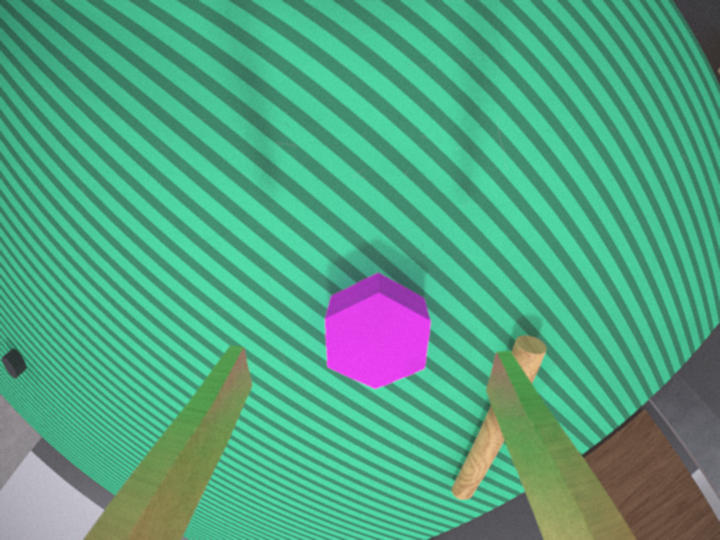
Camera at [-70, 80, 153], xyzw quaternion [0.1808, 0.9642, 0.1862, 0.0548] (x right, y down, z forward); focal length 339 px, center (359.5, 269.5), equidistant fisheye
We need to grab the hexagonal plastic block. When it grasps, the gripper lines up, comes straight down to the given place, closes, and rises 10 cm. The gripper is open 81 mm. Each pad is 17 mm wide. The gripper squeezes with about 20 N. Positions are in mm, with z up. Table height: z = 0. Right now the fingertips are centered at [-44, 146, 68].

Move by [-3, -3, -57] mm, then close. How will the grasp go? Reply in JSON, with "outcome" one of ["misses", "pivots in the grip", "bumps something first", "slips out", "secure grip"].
{"outcome": "slips out"}
